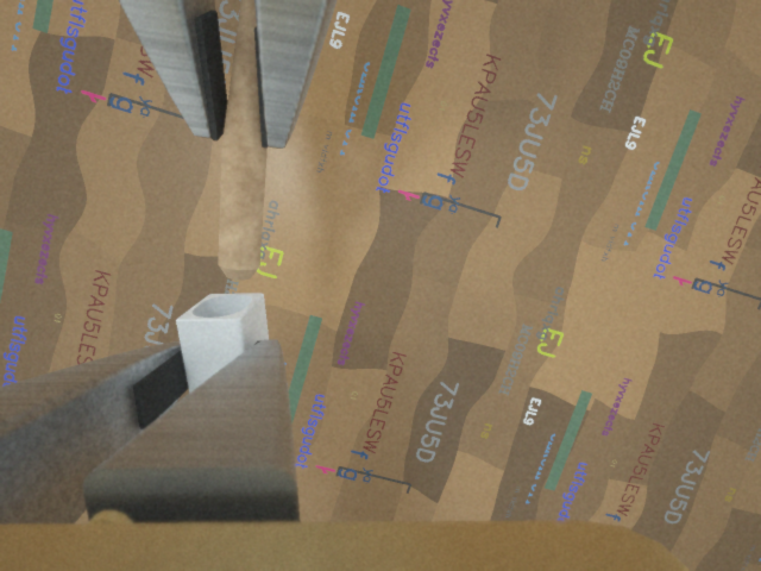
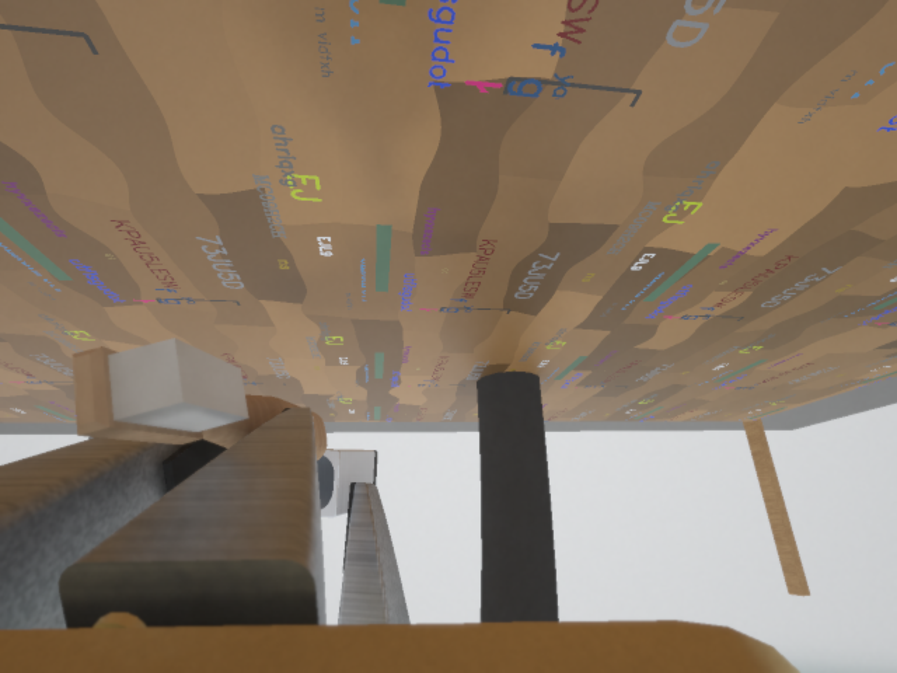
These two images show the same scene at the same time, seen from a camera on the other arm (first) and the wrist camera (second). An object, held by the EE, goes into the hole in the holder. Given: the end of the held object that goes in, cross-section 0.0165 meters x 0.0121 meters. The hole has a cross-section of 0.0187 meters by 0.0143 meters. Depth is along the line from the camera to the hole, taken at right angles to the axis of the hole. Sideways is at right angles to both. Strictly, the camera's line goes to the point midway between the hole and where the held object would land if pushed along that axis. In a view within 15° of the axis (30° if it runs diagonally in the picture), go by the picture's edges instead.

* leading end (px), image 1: [239, 275]
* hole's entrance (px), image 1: [223, 305]
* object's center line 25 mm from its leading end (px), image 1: [243, 194]
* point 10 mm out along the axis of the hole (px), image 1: [218, 271]
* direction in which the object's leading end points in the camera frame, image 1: [-0.14, 0.95, 0.27]
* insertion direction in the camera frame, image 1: [0.02, 0.95, 0.30]
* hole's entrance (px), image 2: [313, 482]
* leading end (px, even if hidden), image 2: [310, 437]
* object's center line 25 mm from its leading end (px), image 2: [285, 432]
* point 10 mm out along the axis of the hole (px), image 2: [299, 484]
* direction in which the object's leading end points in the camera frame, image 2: [0.01, 0.26, 0.96]
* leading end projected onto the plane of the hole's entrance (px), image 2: [317, 438]
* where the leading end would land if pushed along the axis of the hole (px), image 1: [241, 289]
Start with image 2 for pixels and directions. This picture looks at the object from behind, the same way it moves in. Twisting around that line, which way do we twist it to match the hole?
Clockwise.
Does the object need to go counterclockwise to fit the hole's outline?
No
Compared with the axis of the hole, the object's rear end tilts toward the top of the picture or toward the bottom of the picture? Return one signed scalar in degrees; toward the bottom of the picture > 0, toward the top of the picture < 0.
-1
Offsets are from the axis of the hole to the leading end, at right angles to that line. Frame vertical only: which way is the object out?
Toward the top
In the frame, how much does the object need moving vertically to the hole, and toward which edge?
14.4 mm, toward the bottom edge
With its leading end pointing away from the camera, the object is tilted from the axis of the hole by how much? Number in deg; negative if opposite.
9
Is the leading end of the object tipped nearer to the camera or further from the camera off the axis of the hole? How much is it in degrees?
9° further
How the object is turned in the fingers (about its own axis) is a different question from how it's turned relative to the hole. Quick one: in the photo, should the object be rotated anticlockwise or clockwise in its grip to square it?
It should be rotated clockwise in its grip.
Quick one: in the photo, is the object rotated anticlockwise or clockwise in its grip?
It's rotated anticlockwise in its grip.
